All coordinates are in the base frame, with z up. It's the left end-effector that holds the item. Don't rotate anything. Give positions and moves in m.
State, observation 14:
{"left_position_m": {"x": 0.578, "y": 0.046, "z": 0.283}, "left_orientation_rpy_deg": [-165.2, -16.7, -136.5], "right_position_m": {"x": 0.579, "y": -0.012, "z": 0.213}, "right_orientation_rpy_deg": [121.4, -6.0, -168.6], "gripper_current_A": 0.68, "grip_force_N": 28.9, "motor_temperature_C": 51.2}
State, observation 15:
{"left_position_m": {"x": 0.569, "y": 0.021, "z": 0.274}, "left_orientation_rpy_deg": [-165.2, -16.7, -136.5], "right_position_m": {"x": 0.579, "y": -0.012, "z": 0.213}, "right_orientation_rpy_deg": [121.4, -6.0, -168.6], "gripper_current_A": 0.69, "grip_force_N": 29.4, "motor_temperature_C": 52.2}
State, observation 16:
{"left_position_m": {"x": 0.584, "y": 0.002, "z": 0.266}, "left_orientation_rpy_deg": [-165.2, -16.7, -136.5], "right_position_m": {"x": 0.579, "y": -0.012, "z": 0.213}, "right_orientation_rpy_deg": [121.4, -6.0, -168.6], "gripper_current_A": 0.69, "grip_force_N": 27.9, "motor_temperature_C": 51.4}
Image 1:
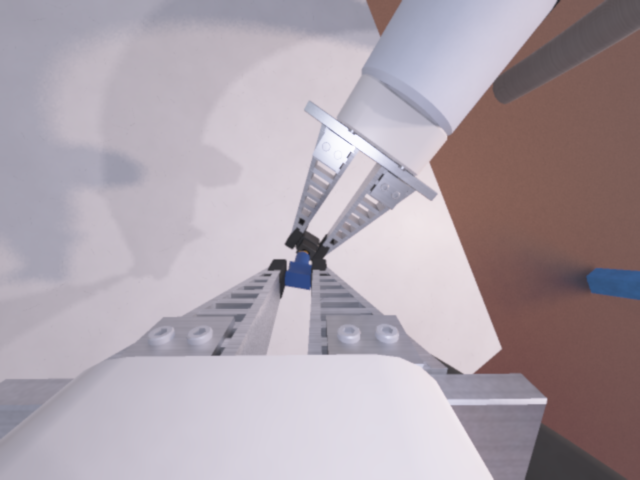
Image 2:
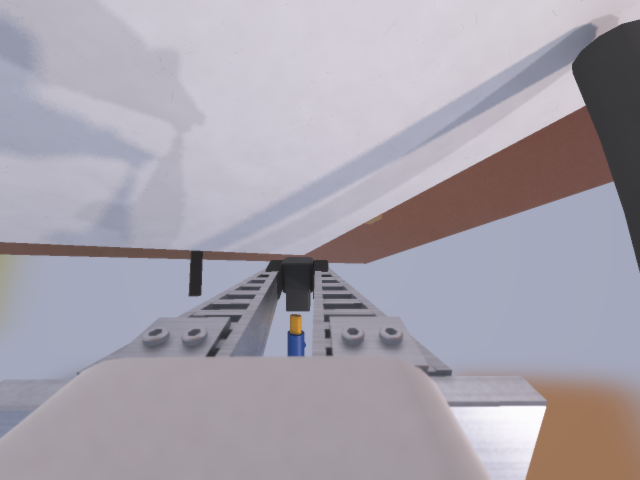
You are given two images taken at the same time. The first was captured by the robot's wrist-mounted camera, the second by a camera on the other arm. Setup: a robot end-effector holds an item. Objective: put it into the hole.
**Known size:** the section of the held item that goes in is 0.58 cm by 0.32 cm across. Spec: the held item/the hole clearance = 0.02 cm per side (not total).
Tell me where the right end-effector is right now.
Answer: {"x": 0.579, "y": -0.012, "z": 0.213}
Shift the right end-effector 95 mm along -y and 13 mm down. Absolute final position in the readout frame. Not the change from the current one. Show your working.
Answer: Now at {"x": 0.579, "y": -0.012, "z": 0.213}
Move by {"x": 0.000, "y": -0.095, "z": -0.013}
x: 0.579 + 0.000 = 0.579
y: -0.012 - 0.095 = -0.107
z: 0.213 - 0.013 = 0.200
=> {"x": 0.579, "y": -0.107, "z": 0.200}
